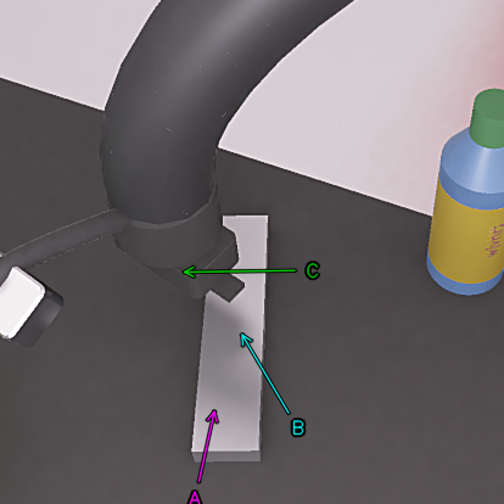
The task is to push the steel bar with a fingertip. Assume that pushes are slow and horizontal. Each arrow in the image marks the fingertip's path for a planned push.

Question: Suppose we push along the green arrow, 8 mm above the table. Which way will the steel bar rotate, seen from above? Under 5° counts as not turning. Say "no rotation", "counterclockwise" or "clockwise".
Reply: counterclockwise
